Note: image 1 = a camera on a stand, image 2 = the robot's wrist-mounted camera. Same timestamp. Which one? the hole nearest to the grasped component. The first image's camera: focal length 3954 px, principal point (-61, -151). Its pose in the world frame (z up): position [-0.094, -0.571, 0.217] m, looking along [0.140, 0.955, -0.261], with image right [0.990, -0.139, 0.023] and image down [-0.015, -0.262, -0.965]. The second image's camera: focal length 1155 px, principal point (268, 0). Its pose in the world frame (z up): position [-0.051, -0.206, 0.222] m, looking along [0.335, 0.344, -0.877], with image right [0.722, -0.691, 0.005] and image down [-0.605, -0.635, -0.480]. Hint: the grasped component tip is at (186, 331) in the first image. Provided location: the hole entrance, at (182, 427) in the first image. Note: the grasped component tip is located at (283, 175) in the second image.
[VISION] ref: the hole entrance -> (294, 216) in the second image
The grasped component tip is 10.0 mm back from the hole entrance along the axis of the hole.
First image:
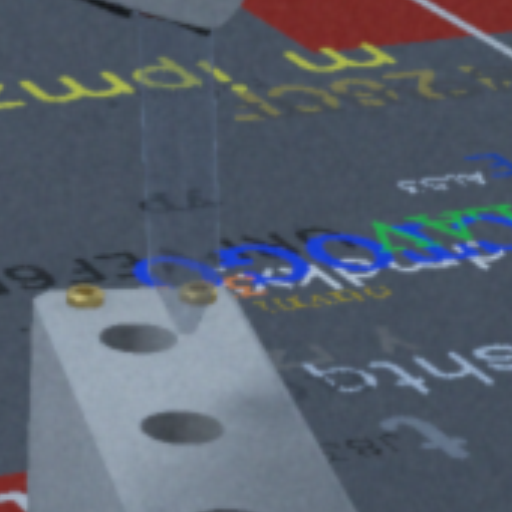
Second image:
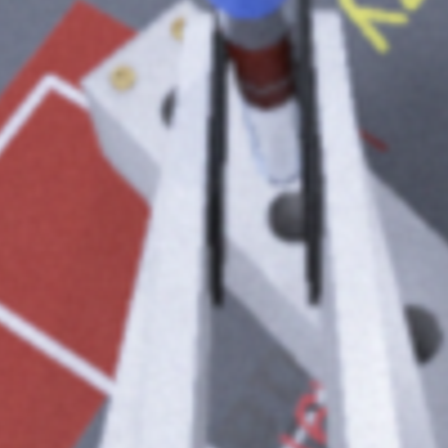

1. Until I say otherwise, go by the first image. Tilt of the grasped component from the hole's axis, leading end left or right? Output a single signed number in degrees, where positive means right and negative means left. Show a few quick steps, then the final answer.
Leading end at (186, 331)
30 mm back along its center line: (177, 79)
If it were straight, that would be at (197, 80)
The difference has a component of 20.3 px left
At about 8.99 px/mm, that's 20.3 / 8.99 = 2.3 mm
Its back end leans asin(2.3 / 30) = 4° that way, so its leading end points right
Answer: 4

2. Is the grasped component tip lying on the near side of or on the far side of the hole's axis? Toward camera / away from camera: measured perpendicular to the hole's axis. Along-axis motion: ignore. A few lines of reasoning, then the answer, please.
The first image: leading end at (186, 331), hole at (182, 427)
The second image: leading end at (283, 175), hole at (294, 216)
Let g be the gap along the axis, d the offset away from the first image's camera, and s the offset to the right in the first image
s ≈ 0.1 mm
In the first image it looks 10.8 mm out along the axis: 0.92 g + 0.4 d = 10.8
In the second image it looks 6.3 mm out along the axis: 0.31 g + 0.76 d + 0.56 s = 6.3
Solving: g = 9.9 mm, d = 4.2 mm
Answer: Far side
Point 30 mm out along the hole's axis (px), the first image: (192, 177)
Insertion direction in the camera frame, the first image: [-0.02, 0.96, 0.26]
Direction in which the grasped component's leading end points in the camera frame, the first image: [0.05, 0.97, 0.24]
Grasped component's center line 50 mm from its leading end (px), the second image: (260, 43)
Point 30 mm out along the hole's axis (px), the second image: (299, 150)
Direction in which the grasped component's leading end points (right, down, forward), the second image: [0.07, 0.46, 0.89]
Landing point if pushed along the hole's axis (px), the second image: (282, 196)
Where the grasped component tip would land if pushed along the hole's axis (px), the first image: (183, 413)

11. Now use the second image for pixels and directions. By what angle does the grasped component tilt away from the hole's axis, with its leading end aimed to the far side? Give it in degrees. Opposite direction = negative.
2

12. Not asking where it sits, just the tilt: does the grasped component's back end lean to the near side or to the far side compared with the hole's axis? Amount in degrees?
Near side, 2°
